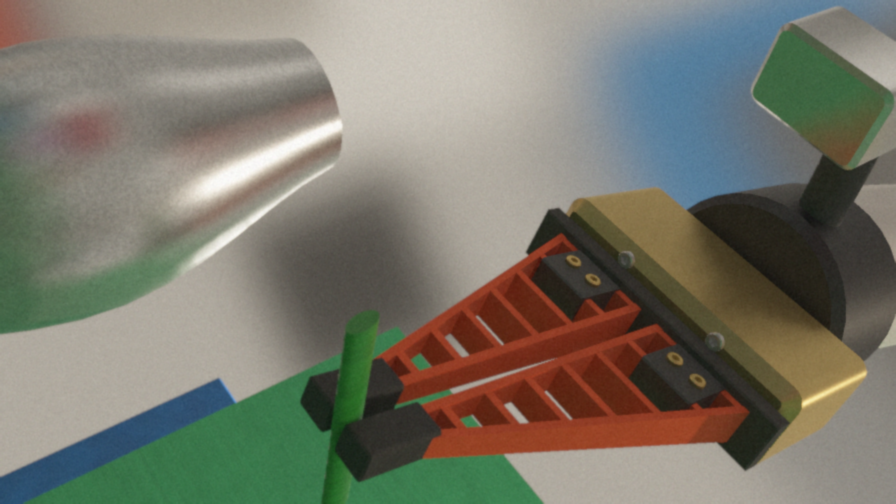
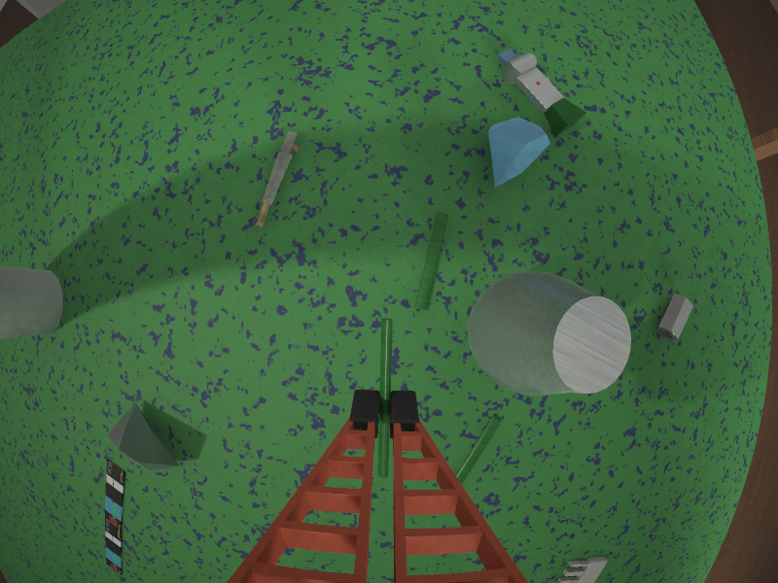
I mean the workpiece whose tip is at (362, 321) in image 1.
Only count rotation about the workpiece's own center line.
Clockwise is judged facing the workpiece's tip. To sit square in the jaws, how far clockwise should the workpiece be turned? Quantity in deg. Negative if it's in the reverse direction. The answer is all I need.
10

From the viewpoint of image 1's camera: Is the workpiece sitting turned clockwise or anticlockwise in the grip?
Anticlockwise
